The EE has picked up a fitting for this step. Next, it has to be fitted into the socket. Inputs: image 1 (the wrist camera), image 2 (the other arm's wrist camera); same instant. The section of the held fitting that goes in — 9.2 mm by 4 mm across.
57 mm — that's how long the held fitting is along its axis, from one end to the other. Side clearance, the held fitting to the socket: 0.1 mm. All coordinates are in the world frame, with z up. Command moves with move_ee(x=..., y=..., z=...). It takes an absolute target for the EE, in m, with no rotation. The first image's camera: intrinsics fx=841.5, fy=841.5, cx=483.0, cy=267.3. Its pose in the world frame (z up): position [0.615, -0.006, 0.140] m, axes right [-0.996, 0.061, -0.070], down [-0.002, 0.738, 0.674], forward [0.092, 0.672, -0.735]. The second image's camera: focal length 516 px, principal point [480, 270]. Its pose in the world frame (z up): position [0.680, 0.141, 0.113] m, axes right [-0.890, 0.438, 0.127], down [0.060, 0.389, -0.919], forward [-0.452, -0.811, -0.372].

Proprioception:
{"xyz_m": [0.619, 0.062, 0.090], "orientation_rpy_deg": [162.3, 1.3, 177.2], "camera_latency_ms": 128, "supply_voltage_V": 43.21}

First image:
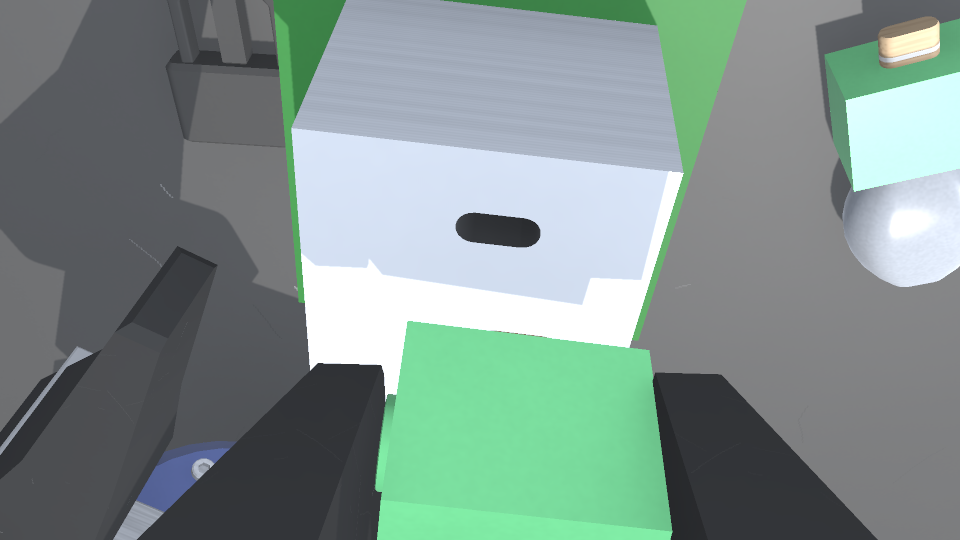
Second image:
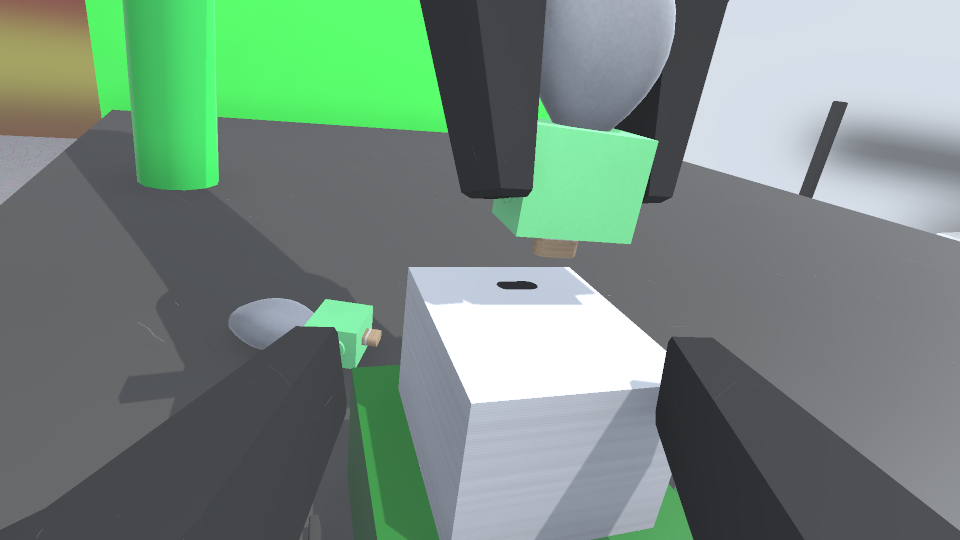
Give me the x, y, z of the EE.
[0.619, 0.062, 0.090]
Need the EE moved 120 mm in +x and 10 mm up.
move_ee(x=0.739, y=0.062, z=0.100)
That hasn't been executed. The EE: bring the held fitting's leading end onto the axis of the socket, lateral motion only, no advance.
move_ee(x=0.621, y=0.054, z=0.090)
